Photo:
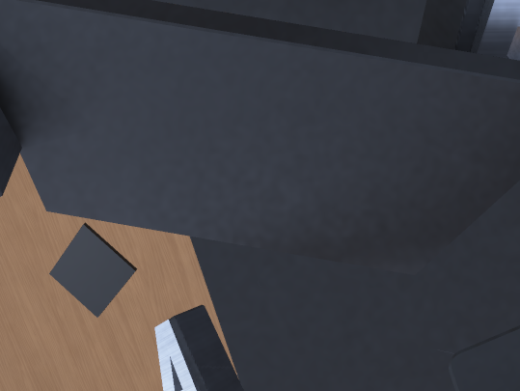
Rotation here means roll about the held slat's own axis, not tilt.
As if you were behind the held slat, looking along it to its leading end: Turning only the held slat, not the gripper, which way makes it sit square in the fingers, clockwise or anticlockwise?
anticlockwise
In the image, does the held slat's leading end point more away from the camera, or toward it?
away
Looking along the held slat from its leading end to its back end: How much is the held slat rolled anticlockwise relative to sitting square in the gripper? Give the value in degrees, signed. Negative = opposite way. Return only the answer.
10.4
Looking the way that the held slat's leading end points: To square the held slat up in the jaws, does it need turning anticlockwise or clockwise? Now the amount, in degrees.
10.4° anticlockwise
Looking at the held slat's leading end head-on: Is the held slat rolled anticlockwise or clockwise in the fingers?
anticlockwise
